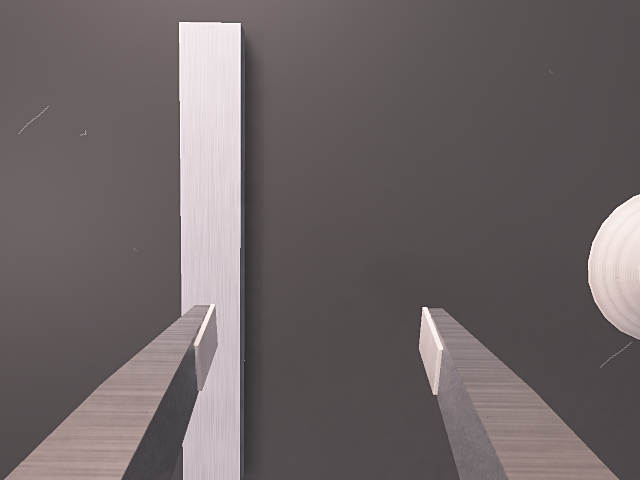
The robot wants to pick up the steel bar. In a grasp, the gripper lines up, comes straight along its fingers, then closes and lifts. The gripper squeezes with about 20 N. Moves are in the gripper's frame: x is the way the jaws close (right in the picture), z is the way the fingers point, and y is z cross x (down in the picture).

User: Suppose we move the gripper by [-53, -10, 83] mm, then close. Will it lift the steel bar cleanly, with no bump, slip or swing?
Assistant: Yes.

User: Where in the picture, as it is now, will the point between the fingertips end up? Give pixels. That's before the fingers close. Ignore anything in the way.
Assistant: [202, 210]

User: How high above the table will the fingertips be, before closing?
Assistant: 10 mm

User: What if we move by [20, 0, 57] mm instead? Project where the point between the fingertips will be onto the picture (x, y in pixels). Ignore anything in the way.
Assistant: [369, 256]

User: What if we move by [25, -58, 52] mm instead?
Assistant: [390, 111]
